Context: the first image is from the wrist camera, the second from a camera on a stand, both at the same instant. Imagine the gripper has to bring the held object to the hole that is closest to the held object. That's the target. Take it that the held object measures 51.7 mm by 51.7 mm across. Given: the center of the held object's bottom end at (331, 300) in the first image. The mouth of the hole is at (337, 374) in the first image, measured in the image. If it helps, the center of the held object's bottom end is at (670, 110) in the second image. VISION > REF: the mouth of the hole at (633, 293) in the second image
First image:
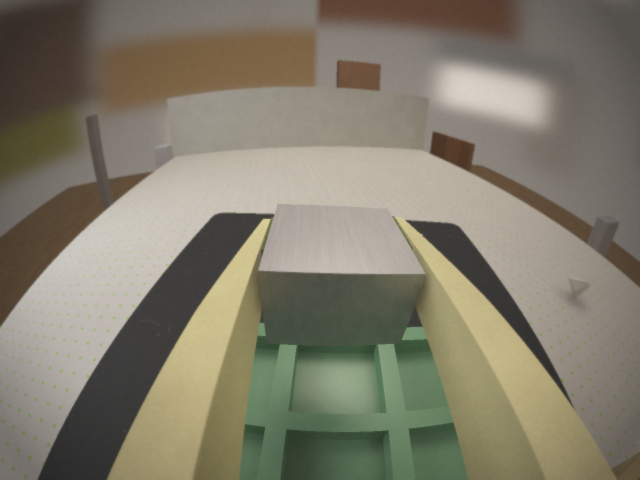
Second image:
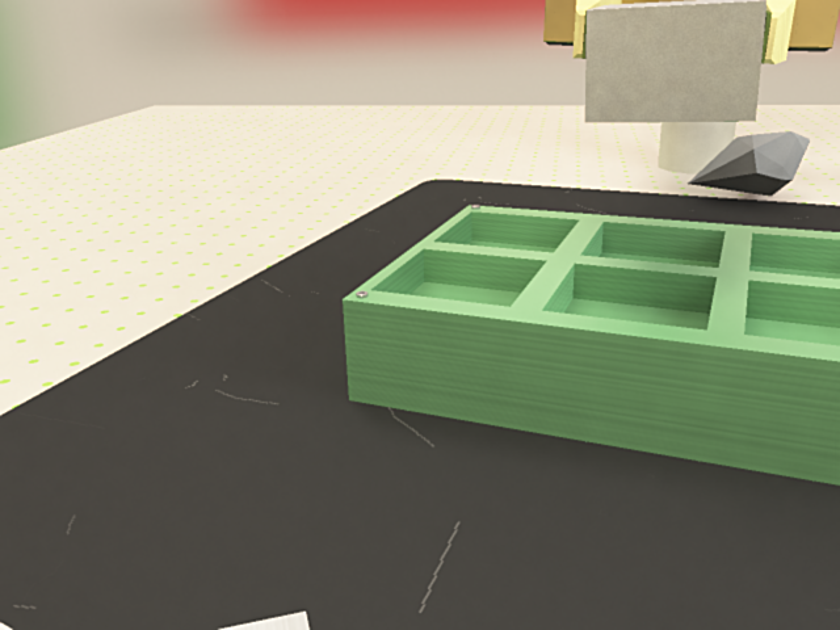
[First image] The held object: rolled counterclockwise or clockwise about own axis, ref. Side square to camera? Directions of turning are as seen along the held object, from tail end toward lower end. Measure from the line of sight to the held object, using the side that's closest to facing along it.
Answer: counterclockwise

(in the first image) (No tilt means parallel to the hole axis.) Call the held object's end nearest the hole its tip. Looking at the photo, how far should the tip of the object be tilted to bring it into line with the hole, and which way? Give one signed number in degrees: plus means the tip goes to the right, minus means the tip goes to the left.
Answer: 2°

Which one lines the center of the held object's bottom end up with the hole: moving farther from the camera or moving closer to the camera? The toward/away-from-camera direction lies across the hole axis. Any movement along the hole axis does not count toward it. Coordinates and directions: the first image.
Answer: farther

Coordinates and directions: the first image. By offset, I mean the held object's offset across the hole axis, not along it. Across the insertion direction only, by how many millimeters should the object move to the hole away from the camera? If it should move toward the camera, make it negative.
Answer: +3 mm

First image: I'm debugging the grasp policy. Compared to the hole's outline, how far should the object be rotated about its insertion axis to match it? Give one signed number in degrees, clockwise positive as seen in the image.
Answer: 4°

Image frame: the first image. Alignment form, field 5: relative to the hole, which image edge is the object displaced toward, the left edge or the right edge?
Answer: Left edge

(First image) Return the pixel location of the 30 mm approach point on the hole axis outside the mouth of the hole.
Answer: (341, 346)

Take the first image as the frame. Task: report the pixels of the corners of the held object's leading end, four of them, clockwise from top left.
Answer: (279, 265), (376, 267), (400, 343), (266, 343)

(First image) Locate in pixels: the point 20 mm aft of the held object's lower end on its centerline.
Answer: (335, 263)

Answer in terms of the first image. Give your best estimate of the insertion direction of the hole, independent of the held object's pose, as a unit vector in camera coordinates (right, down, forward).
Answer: [-0.02, 0.87, 0.50]

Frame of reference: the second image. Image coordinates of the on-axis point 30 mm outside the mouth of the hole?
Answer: (639, 215)

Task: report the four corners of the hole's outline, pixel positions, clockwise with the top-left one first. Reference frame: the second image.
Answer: (574, 263), (717, 277), (707, 330), (541, 310)

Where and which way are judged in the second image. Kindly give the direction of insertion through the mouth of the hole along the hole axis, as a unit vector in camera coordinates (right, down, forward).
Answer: [0.02, 0.93, 0.37]

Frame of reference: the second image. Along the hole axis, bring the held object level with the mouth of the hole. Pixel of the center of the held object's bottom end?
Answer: (654, 293)

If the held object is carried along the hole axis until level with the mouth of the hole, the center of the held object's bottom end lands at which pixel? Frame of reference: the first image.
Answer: (326, 377)

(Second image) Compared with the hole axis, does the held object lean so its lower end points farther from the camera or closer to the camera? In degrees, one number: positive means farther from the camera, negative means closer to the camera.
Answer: 0
